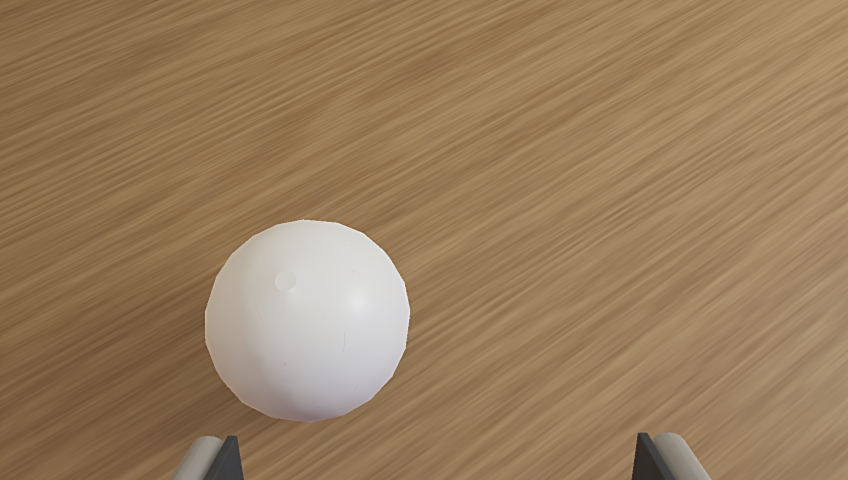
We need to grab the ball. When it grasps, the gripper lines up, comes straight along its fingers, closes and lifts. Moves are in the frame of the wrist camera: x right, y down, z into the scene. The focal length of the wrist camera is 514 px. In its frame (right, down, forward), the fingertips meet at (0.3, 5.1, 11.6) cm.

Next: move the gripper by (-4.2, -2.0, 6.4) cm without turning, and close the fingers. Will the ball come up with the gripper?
Yes

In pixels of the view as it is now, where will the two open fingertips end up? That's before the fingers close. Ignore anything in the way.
(187, 330) and (436, 327)

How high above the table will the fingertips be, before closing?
4.6 cm
